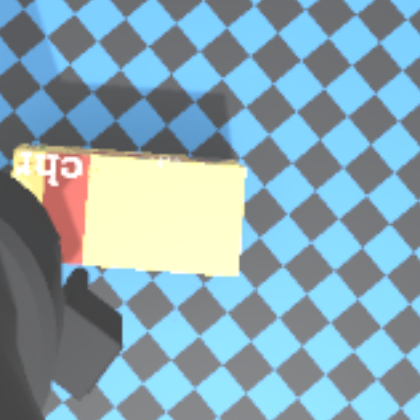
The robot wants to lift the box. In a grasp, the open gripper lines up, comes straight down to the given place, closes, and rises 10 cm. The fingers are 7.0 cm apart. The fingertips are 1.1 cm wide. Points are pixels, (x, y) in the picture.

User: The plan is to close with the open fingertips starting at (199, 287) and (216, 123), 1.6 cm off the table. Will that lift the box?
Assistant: Yes.
